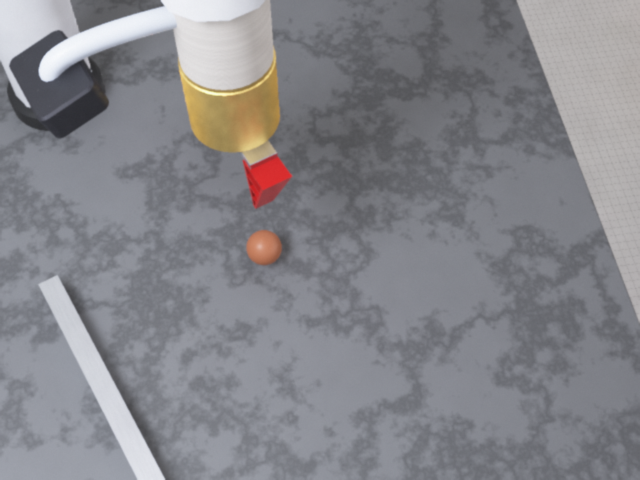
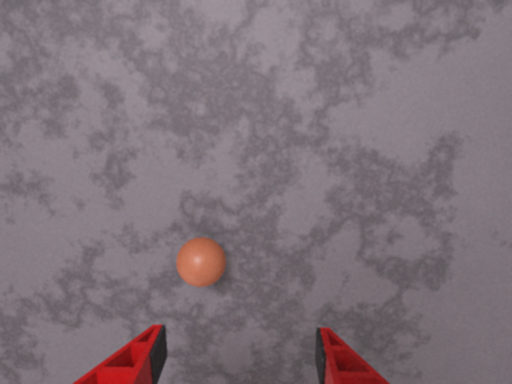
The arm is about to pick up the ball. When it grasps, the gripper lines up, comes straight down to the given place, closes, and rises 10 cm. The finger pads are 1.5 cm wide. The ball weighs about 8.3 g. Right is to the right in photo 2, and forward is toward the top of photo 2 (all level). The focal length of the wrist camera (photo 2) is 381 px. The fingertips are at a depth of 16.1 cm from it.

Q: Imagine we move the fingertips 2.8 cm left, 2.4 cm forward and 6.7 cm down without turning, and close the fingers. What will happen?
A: The fingers miss it, and close on air.

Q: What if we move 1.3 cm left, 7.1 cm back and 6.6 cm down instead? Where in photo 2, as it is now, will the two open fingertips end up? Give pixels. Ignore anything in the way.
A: [179, 368] and [277, 370]

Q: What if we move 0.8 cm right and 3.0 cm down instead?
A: [197, 302] and [323, 304]

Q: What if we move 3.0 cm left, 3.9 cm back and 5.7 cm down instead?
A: [145, 334] and [250, 336]

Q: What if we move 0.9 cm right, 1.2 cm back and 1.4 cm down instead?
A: [195, 342] and [330, 345]
